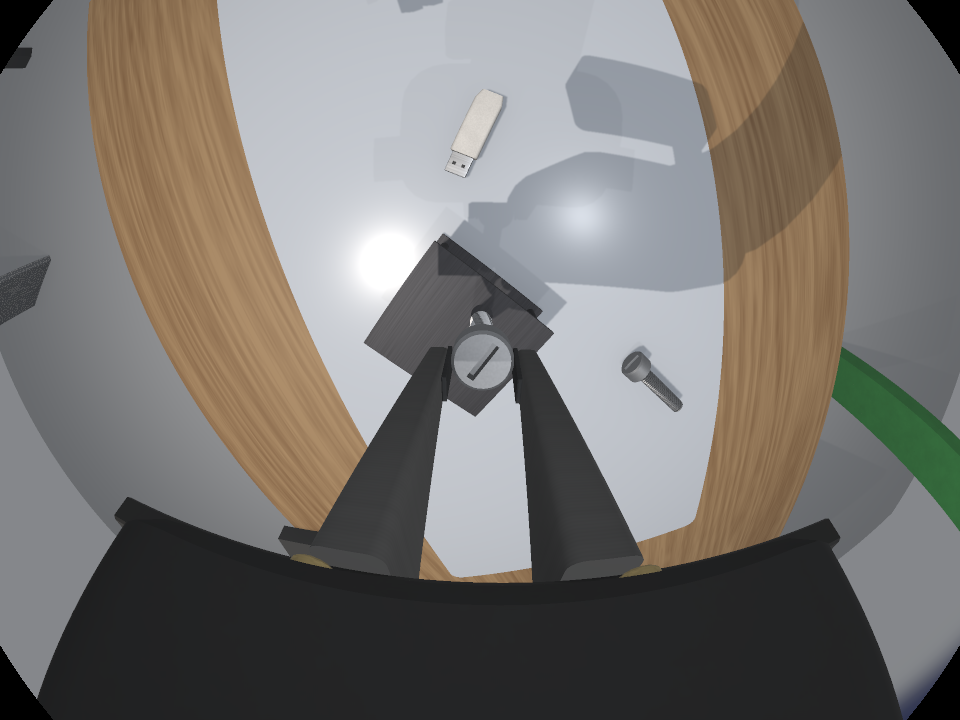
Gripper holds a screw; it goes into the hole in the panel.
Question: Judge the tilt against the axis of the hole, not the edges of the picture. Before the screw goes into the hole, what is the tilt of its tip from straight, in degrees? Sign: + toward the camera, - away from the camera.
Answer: -8.3°
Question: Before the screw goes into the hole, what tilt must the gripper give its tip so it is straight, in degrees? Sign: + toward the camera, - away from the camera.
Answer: +8.3°
